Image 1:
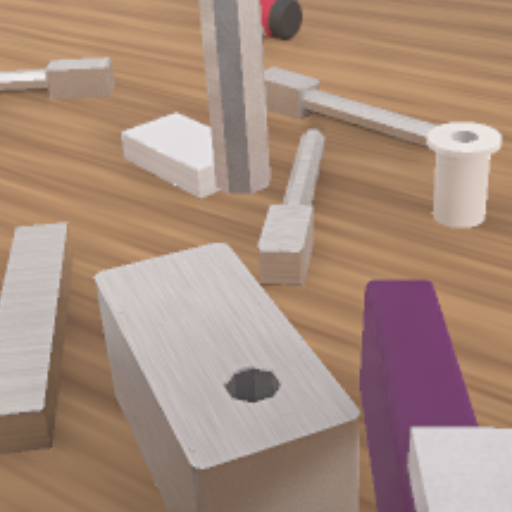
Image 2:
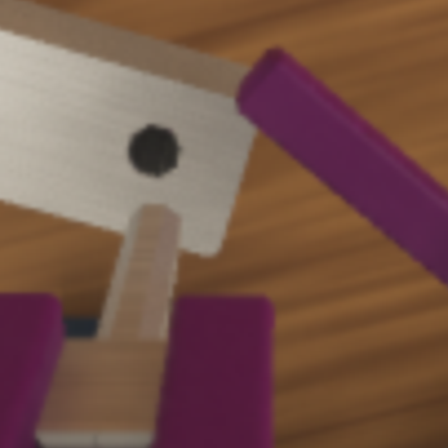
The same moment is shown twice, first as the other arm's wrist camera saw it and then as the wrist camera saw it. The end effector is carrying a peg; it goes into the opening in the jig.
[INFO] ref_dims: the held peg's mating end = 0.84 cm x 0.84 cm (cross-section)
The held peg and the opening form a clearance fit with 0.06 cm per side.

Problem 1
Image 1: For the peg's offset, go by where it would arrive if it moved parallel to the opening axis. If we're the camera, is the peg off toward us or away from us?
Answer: toward us
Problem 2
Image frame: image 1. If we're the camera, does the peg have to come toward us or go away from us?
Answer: away from us
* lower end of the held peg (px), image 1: (243, 182)
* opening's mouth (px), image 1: (253, 383)
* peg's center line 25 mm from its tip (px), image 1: (231, 28)
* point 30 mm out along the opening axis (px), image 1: (243, 246)
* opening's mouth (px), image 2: (154, 151)
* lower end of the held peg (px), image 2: (155, 228)
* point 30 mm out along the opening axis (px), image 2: (144, 198)
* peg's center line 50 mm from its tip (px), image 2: (128, 351)
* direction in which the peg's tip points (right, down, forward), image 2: [-0.03, -0.37, 0.93]
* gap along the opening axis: 43.4 mm
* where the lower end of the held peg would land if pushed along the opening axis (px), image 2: (167, 156)
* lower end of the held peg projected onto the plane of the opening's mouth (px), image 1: (257, 391)
